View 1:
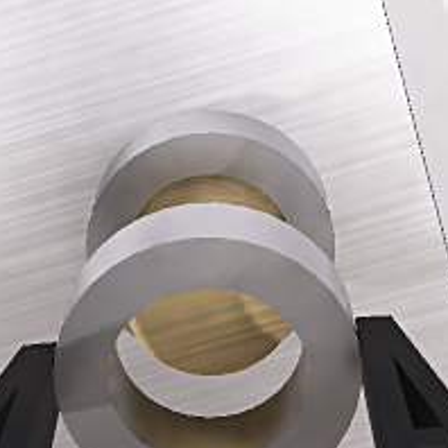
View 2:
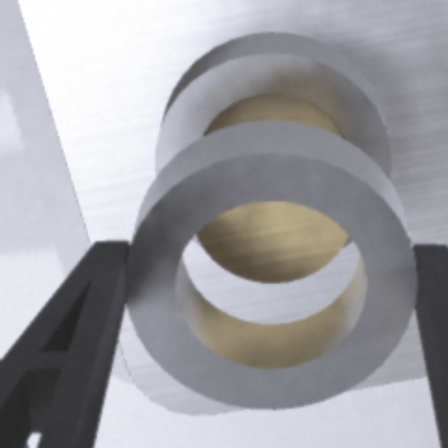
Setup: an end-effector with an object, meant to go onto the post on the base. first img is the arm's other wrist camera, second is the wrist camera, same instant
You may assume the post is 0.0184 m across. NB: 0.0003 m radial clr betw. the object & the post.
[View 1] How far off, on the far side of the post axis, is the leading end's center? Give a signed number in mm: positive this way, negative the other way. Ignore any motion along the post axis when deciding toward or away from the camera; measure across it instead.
-0.1

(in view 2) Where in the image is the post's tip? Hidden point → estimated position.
(272, 212)

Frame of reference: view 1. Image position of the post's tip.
(210, 300)

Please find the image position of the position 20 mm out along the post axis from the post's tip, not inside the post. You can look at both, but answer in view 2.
(271, 302)

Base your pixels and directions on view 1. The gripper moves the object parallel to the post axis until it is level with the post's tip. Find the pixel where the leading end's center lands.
(210, 300)

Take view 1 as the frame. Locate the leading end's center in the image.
(209, 335)

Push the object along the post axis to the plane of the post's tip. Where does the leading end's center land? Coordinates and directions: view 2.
(272, 213)

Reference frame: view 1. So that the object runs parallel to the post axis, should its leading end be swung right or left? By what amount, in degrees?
0 degrees

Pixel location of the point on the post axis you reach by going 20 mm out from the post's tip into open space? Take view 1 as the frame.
(208, 396)

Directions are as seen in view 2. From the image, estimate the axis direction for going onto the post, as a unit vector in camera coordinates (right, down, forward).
[-0.05, -0.37, 0.93]

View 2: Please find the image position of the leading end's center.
(272, 246)
